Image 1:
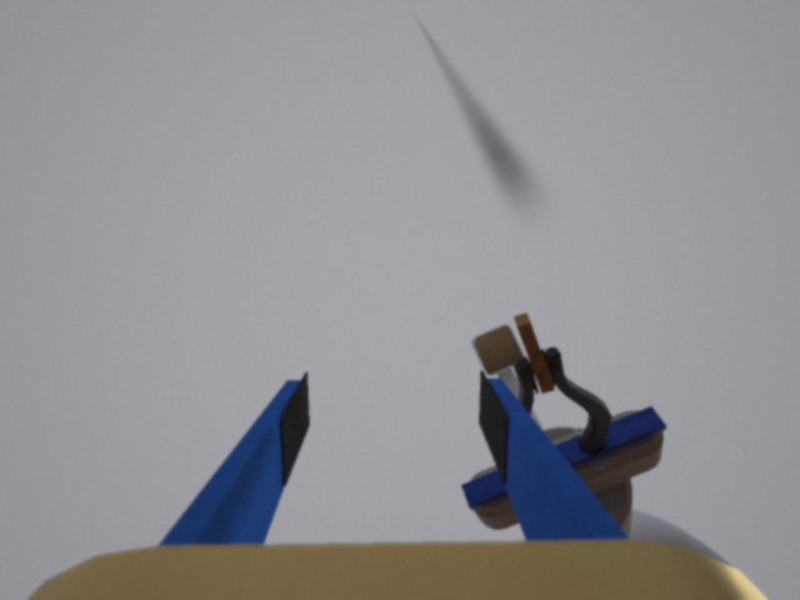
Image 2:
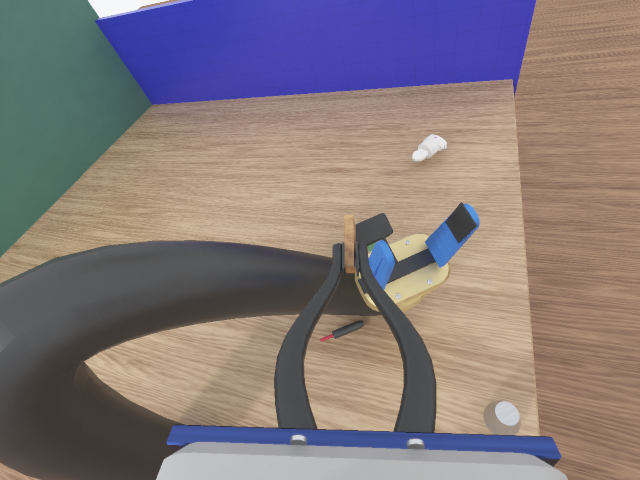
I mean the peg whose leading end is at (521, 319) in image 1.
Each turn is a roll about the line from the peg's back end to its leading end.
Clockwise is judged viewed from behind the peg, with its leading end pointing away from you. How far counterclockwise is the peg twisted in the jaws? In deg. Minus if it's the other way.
10.2
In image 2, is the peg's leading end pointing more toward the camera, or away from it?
Away
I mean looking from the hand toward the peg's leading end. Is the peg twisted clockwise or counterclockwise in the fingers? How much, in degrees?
Counterclockwise, 10.2 deg
